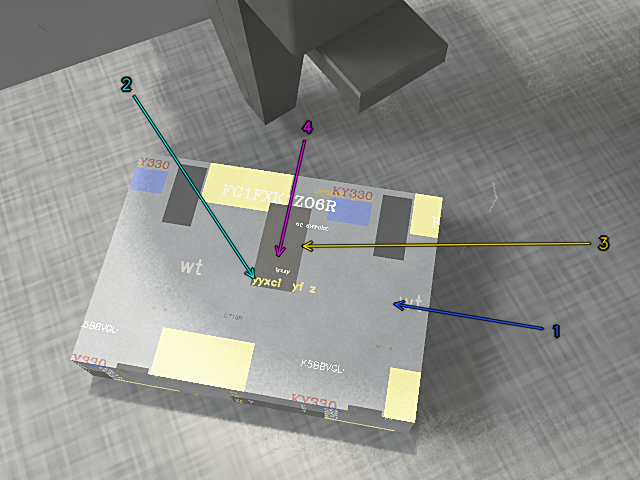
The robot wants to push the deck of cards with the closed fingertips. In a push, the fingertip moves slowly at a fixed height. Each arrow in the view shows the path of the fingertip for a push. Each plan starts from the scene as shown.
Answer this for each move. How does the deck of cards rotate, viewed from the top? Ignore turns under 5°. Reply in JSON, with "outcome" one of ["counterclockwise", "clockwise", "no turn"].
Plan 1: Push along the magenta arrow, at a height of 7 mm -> {"outcome": "no turn"}
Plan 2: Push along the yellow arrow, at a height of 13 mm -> {"outcome": "counterclockwise"}
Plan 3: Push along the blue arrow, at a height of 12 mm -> {"outcome": "no turn"}
